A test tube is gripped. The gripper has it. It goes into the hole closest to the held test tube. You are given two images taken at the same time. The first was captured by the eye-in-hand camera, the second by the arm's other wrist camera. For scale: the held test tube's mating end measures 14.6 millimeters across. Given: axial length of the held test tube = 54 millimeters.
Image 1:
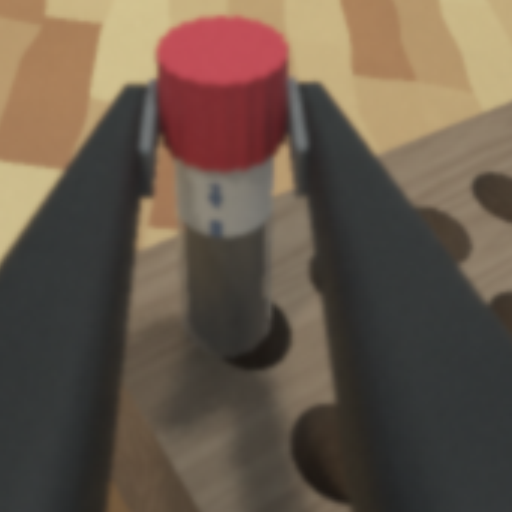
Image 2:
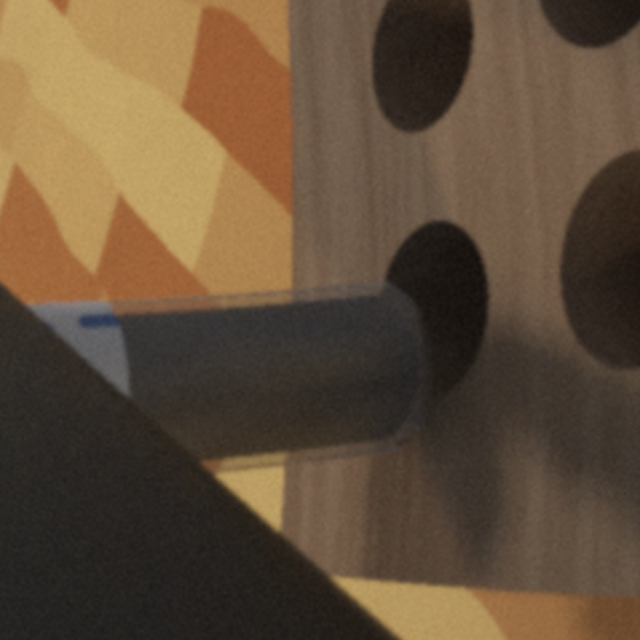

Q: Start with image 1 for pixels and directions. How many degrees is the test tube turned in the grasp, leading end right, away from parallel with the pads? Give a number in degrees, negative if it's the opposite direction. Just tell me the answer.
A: 0
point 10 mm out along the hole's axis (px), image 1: (259, 290)
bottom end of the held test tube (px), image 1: (226, 323)
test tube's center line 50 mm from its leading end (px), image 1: (222, 69)
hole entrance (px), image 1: (247, 328)
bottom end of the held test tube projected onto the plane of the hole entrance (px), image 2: (424, 366)
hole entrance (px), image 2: (430, 310)
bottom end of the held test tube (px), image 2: (393, 365)
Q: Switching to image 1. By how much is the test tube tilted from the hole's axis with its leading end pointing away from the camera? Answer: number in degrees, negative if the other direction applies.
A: -1
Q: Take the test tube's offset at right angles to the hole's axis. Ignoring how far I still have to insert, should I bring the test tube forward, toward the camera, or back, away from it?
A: I should bring it back.
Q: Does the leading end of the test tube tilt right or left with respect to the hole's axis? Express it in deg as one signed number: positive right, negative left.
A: 12
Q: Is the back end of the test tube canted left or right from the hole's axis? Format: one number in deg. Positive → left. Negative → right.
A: 12
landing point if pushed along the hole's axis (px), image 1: (222, 336)
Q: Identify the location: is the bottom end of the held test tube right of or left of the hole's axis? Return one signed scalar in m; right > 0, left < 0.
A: -0.0037
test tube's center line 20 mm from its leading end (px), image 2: (177, 387)
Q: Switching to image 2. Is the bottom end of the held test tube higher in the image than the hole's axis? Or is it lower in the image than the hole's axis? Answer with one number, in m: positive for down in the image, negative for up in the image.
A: 0.0049
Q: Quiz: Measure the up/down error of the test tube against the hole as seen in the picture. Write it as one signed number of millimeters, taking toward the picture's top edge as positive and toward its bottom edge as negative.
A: -4.9 mm
